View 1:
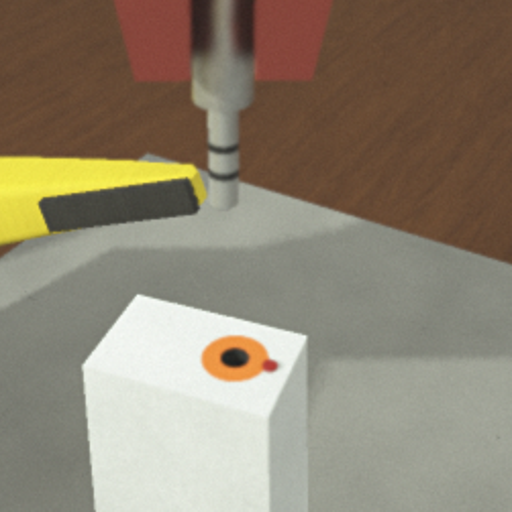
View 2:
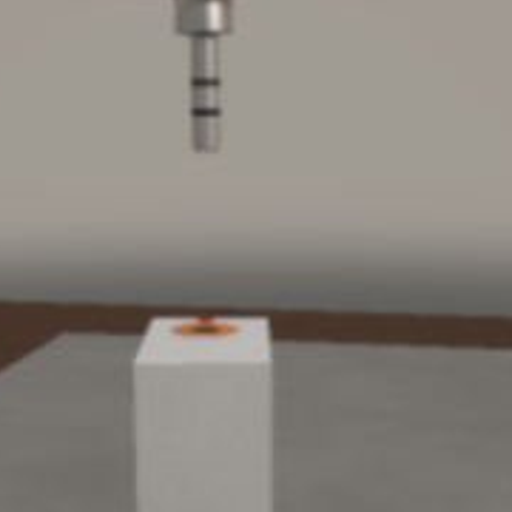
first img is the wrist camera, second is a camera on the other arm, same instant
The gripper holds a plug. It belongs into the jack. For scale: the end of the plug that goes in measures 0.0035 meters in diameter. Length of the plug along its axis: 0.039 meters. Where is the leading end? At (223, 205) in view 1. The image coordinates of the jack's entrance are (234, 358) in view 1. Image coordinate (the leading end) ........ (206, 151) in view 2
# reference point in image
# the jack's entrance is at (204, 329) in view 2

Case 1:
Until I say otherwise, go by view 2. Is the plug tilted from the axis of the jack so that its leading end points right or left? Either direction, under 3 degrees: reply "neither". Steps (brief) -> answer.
Leading end at (206, 151)
10 mm back along its center line: (204, 67)
If it were straight, that would be at (205, 67)
The difference has a component of 0.8 px left
At about 8.35 px/mm, that's 0.8 / 8.35 = 0.1 mm
Its rear end leans asin(0.1 / 10) = 1° that way, so its leading end points right
Answer: neither
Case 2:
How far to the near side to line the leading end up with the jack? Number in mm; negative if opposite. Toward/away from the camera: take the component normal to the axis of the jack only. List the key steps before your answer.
View 2: leading end at (206, 151), jack at (204, 329)
View 1: leading end at (223, 205), jack at (234, 358)
Let g be the gap along the axis, d the offset away from view 2's camera, and s the offset to the right in view 2
s ≈ 0.5 mm
In view 2 it looks 21.7 mm out along the axis: 0.98 g + 0.21 d = 21.7
In view 1 it looks -0.8 mm across the axis (right is positive): 0.94 d - 0.35 s = -0.8
Solving: g = 22.3 mm, d = -0.7 mm
Answer: -0.7
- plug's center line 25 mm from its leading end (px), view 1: (223, 8)
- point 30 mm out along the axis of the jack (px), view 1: (228, 146)
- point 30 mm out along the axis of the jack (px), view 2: (202, 87)
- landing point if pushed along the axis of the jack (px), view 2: (208, 331)
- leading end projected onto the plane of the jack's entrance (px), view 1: (228, 359)
